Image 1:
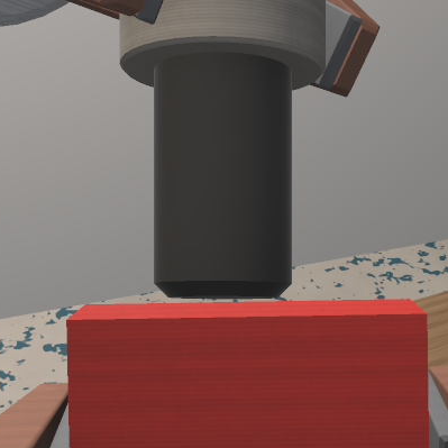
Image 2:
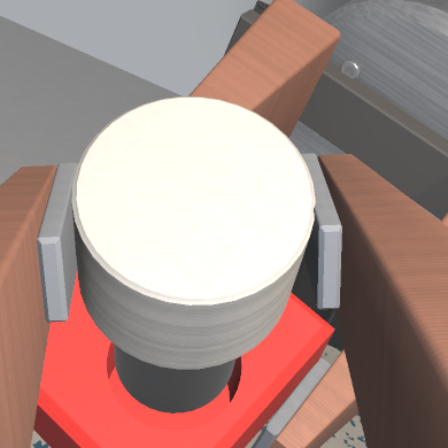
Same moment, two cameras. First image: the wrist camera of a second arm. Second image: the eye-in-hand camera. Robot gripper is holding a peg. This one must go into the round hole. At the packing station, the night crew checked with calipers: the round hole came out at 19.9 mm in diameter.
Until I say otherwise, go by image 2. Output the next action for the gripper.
It's lined up and straight, so slide it straight in.
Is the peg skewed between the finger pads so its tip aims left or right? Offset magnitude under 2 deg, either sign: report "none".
left
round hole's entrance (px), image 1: (220, 303)
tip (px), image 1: (223, 297)
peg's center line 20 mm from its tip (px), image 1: (223, 140)
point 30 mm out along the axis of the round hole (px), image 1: (216, 66)
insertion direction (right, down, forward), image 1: [0.02, 1.00, 0.02]
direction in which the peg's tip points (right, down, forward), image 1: [0.00, 1.00, 0.00]
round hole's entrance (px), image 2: (174, 362)
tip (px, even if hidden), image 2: (174, 358)
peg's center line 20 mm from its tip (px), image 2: (181, 298)
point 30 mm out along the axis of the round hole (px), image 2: (193, 268)
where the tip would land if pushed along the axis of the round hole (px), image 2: (174, 360)
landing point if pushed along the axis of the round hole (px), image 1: (223, 303)
